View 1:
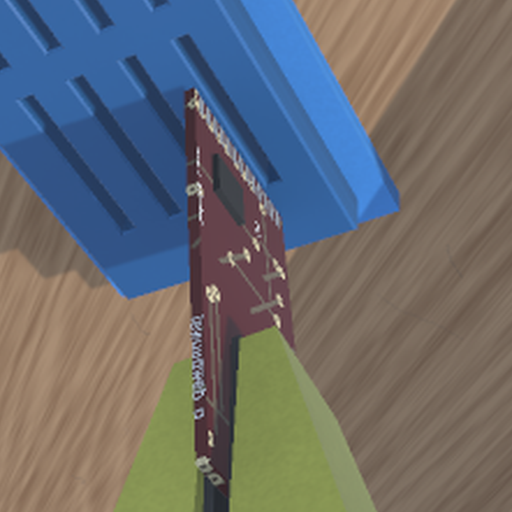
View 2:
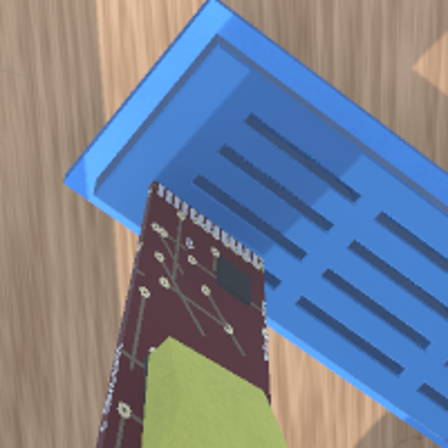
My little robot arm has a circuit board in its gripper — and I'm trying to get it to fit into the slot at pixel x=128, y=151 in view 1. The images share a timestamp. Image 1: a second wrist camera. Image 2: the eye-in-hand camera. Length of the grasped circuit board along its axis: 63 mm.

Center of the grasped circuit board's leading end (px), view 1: [235, 156]
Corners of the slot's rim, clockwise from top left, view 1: [68, 82], [82, 76], [182, 214], [169, 218]
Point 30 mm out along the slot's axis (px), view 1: [101, 306]
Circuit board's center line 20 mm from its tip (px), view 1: [242, 255]
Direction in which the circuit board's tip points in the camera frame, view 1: [-0.06, -0.73, 0.68]
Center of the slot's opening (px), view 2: [276, 189]
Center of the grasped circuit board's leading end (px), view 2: [206, 222]
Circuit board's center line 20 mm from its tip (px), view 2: [202, 290]
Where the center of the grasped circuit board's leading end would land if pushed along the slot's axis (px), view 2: [206, 220]
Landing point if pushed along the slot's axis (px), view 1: [235, 154]

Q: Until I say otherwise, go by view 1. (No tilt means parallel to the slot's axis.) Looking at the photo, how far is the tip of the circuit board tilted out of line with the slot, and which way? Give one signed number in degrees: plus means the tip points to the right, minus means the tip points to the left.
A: -6°

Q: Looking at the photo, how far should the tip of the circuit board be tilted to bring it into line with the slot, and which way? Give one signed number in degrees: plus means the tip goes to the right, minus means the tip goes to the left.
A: 6°

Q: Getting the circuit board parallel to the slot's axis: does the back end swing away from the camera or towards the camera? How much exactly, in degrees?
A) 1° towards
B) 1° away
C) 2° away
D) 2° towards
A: C

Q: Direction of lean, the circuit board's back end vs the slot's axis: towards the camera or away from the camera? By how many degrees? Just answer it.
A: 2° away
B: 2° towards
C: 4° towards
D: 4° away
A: B

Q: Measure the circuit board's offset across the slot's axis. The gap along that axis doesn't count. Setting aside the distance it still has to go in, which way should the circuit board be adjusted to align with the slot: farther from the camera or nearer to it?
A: Farther

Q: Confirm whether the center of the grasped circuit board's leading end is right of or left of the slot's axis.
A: Right

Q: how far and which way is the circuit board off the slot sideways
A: 15.4 mm right

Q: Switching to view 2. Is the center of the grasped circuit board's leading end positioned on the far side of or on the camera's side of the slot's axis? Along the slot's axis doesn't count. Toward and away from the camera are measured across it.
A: Far side

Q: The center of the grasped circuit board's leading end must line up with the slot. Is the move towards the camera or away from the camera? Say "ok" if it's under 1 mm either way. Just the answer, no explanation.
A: Towards
